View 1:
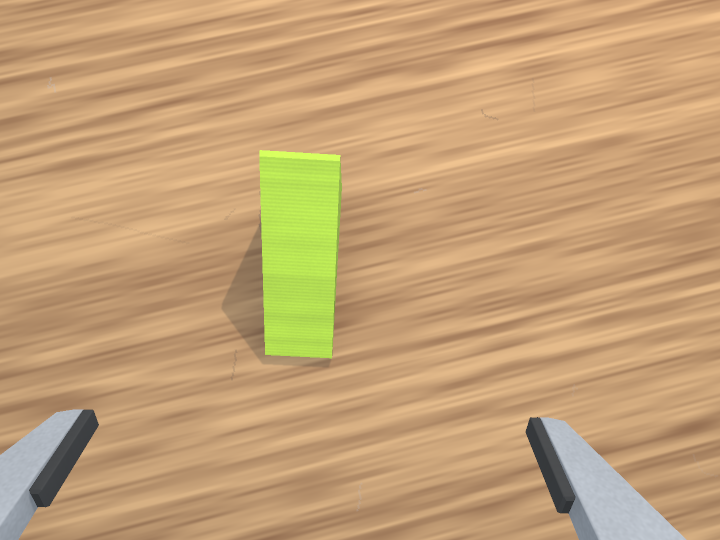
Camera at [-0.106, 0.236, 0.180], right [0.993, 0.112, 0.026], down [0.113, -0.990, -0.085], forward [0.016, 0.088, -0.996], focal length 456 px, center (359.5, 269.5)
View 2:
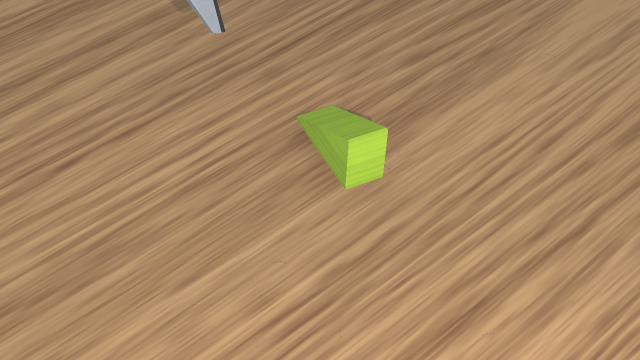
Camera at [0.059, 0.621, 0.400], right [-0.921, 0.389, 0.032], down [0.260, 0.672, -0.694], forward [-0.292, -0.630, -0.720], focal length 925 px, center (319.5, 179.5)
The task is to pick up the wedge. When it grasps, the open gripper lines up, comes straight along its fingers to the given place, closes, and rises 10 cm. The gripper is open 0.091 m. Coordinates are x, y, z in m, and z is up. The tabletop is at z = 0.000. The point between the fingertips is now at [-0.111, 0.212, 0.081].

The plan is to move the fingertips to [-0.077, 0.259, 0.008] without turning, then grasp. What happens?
A finger hits the wedge on the way in.

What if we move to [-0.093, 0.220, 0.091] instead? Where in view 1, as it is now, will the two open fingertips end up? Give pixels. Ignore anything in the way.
[167, 393] and [637, 402]

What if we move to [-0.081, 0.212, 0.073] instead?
[246, 422] and [638, 428]
